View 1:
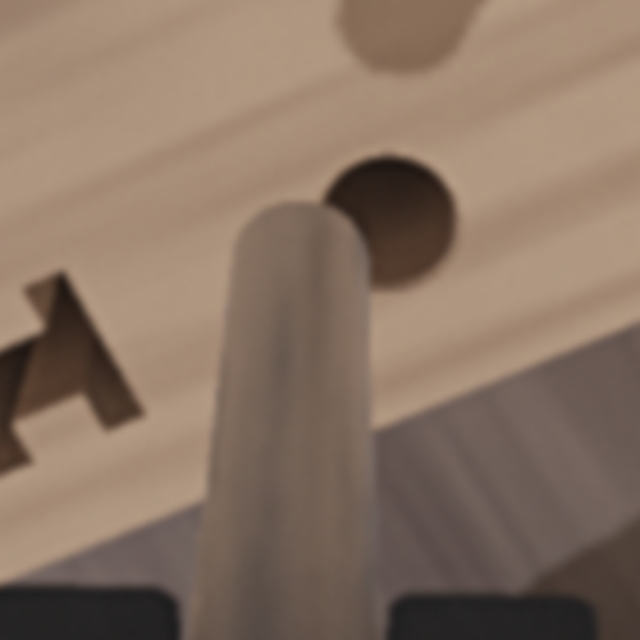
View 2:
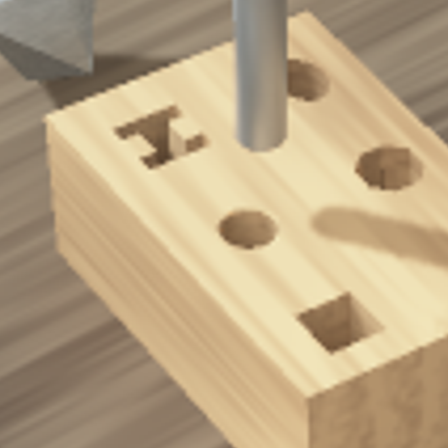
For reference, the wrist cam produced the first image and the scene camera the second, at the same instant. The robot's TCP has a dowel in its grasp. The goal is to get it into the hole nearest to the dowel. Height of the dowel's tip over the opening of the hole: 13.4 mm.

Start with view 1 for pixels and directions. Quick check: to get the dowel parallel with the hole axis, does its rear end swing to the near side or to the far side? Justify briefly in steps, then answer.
If it were straight, the dowel would be seen about 23° from end-on
It's seen about 21° from end-on
Its rear end leans 23 - 21 = 2° to the near side, so its leading end points to the far side
=> Far side

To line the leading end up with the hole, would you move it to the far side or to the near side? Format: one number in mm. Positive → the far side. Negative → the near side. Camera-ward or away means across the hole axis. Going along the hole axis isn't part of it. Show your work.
View 1: leading end at [299, 260], hole at [388, 222]
View 2: leading end at [260, 138], hole at [249, 227]
Let g be the gap along the axis, d the offset away from view 1's camera, and s the offset to the right in view 1
s ≈ -5.6 mm
In view 1 it looks 2.1 mm out along the axis: 0.38 g + 0.92 d + 0.04 s = 2.1
In view 2 it looks 14.0 mm out along the axis: 0.76 g - 0.05 d - 0.65 s = 14.0
Solving: g = 13.4 mm, d = -3.0 mm
=> 3.0
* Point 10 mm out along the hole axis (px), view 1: [390, 283]
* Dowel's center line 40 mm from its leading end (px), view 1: [286, 581]
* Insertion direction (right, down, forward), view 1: [-0.01, -0.50, 0.87]
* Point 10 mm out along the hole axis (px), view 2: [247, 179]
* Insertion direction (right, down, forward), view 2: [-0.03, 0.65, 0.76]
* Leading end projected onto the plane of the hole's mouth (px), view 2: [263, 203]
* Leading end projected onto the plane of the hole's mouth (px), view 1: [303, 180]
